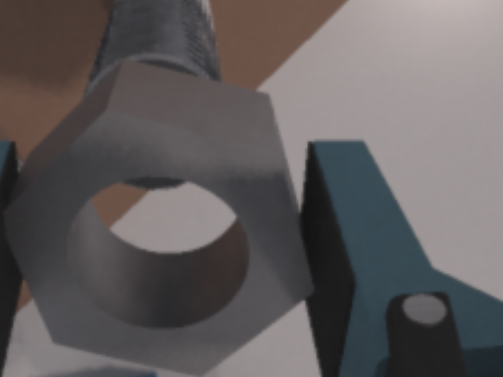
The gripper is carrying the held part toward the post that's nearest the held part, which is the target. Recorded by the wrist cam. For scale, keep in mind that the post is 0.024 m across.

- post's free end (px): (152, 125)
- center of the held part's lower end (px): (166, 186)
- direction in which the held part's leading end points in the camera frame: [0.06, -0.31, 0.95]
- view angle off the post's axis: 22°
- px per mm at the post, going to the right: 6.4
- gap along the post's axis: 2.5 mm
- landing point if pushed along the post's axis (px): (166, 180)
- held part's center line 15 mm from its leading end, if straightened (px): (165, 234)
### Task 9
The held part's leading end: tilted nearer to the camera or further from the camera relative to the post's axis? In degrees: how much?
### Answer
2° nearer
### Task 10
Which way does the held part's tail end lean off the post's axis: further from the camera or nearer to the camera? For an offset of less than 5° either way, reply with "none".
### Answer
none
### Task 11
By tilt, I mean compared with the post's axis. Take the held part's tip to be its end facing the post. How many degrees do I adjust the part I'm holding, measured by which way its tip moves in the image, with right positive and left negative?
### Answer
-3°
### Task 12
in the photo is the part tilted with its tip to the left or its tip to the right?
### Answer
right
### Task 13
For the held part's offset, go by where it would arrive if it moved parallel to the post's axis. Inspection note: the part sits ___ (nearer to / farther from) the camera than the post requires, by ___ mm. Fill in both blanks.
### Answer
Farther from, 9.2 mm
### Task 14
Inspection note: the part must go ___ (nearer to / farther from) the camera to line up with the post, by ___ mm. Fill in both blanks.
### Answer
Nearer to, 9.2 mm
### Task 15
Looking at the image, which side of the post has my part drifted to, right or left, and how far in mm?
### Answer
Right, 2.7 mm
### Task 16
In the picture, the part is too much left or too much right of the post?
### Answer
Too much right
